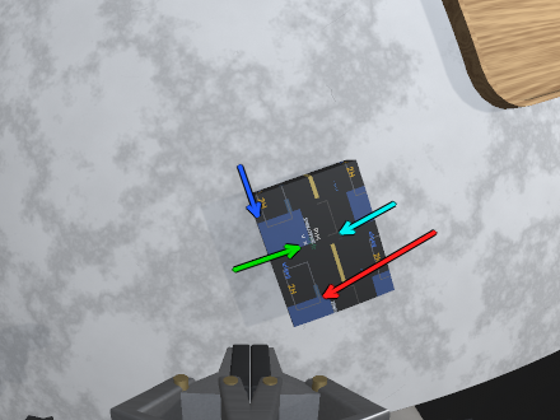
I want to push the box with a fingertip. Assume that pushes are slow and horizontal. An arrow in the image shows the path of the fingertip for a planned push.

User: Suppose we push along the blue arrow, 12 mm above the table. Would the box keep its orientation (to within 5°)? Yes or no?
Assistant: No

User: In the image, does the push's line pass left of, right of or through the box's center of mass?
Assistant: Left of it

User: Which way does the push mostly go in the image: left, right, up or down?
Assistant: down

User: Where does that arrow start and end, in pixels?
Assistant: From (240, 166) to (257, 215)
